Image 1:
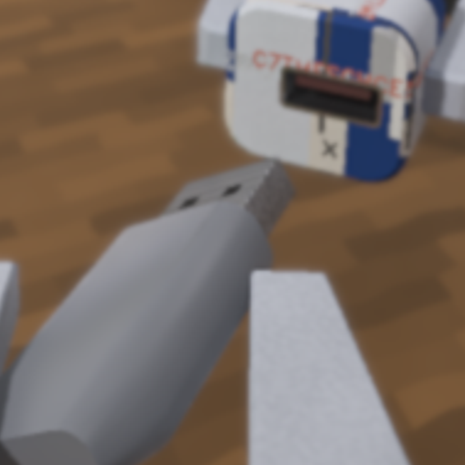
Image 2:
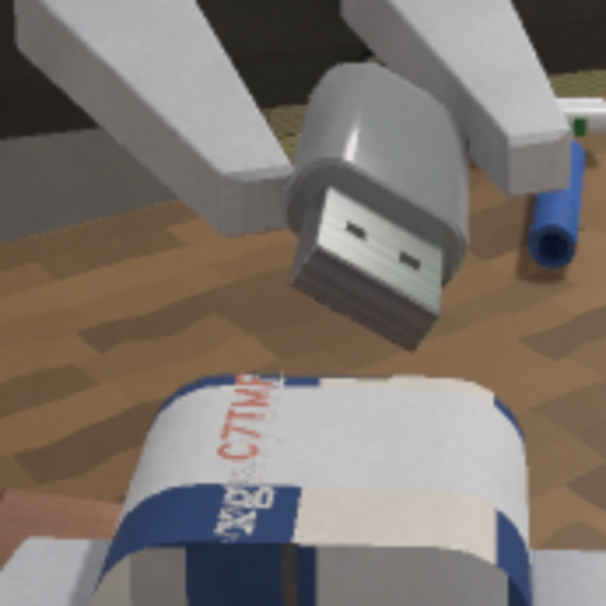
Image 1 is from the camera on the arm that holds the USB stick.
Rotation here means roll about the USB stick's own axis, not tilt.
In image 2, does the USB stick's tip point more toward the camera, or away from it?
toward
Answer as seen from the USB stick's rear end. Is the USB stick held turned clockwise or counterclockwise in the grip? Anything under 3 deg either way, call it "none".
counterclockwise
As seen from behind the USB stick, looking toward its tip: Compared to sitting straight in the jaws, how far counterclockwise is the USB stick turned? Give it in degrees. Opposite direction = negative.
+30
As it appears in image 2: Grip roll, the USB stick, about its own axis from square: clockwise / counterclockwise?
clockwise
